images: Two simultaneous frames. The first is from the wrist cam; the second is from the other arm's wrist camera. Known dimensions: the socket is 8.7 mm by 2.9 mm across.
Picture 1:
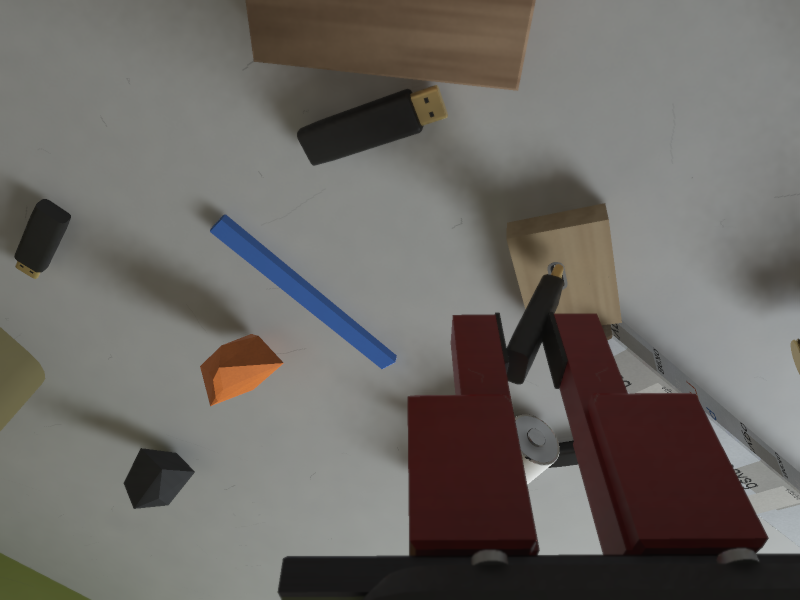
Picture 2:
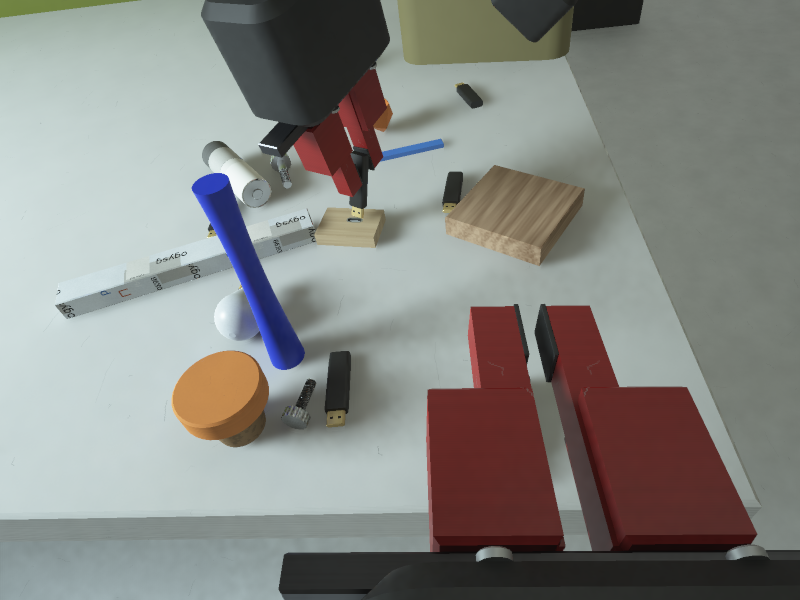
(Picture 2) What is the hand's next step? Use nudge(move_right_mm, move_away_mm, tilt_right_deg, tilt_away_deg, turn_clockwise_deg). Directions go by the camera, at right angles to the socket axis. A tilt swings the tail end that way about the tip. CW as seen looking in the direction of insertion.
nudge(-2.2, 1.1, -13, -11, -19)
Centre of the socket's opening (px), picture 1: (557, 276)
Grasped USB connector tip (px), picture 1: (557, 276)
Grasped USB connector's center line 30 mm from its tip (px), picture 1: (525, 343)
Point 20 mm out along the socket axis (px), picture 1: (561, 325)
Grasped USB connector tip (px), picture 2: (357, 216)
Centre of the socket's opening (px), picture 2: (354, 219)
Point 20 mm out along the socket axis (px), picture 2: (348, 192)
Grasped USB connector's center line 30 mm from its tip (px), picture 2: (359, 168)
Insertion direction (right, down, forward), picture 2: [0.12, 0.69, 0.72]
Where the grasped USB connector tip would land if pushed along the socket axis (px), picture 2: (358, 220)
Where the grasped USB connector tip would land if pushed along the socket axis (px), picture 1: (556, 269)
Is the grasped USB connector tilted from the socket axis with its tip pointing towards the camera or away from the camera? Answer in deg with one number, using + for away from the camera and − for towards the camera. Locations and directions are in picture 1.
6
